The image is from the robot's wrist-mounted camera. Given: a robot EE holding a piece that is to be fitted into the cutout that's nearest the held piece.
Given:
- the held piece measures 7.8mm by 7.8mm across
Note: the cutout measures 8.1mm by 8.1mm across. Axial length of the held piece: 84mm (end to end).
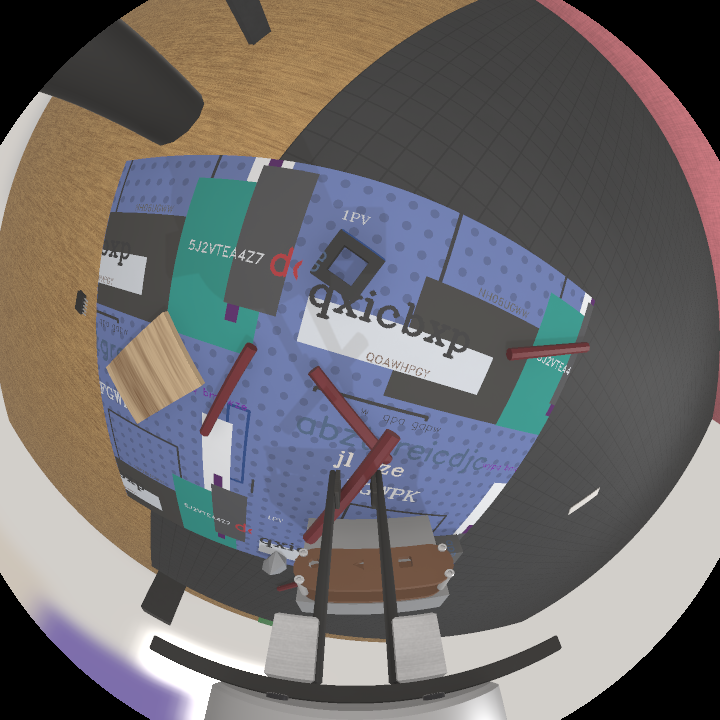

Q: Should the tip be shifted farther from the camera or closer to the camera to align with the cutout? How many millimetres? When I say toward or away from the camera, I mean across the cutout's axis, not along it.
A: Closer, 2.3 mm
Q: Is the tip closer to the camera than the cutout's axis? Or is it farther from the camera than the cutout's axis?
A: Farther
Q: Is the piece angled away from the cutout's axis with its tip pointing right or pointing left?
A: Left
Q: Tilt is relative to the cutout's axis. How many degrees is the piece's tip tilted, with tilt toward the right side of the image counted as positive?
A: -34°
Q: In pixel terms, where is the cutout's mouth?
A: [313, 563]
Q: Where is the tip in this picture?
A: [308, 538]
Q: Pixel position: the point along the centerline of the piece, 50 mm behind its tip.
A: [354, 485]
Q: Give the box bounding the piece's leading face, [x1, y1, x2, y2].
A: [302, 533, 314, 544]
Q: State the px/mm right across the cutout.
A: 1.5
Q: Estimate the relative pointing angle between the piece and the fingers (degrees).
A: 100°
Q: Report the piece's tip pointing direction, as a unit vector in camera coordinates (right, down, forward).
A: [-0.54, 0.84, 0.09]
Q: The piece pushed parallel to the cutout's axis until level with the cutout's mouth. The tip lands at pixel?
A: [314, 560]
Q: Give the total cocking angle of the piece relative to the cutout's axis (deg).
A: 34°
